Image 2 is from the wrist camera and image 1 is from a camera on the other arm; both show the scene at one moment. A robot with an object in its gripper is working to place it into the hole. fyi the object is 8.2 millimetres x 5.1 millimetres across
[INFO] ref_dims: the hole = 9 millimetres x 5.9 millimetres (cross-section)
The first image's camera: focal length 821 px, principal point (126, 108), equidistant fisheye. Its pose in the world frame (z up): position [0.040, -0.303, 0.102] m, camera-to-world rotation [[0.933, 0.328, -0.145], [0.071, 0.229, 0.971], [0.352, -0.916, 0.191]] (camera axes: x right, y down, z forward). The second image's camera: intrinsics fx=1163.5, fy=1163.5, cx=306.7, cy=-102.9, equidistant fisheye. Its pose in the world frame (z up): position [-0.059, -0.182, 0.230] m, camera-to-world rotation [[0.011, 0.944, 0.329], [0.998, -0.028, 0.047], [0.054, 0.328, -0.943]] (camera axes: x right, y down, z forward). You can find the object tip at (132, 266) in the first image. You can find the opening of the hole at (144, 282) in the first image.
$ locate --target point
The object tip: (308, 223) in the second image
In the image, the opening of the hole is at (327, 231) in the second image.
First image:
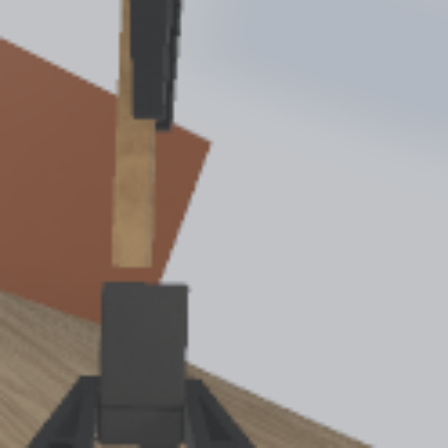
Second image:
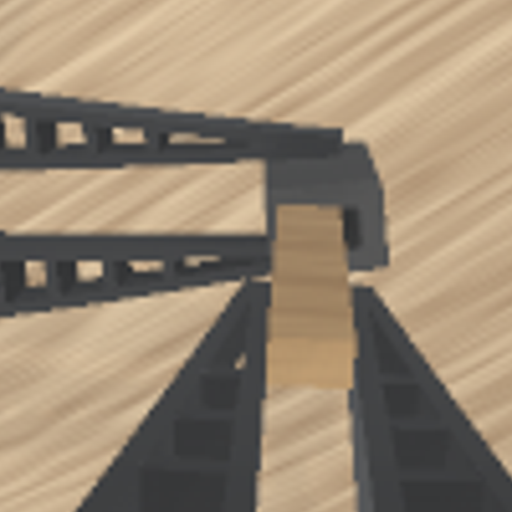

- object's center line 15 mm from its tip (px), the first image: (135, 170)
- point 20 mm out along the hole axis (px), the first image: (148, 157)
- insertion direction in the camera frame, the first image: [-0.04, 0.98, -0.21]
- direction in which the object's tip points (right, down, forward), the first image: [-0.03, 0.98, -0.18]
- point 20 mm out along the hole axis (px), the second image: (335, 280)
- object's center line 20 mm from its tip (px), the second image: (308, 273)
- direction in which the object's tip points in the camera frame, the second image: [0.00, -0.01, 1.00]
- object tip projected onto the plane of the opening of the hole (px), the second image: (307, 218)
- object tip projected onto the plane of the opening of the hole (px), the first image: (131, 282)
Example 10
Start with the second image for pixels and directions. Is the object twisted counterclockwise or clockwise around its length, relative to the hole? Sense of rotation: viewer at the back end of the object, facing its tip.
clockwise
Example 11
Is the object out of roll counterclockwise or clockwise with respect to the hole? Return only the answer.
clockwise
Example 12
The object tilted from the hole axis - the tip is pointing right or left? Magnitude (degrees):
2 deg right
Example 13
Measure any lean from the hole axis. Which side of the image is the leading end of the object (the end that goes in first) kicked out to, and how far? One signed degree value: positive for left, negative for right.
-2°
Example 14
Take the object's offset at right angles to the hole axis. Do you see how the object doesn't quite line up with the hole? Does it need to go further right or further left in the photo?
It needs to go further right.
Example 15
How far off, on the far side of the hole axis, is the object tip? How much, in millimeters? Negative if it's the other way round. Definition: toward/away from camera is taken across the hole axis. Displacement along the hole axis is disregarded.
-2
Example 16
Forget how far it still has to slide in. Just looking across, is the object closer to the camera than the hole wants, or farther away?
closer
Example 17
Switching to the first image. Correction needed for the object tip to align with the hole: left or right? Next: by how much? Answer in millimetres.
2 mm right
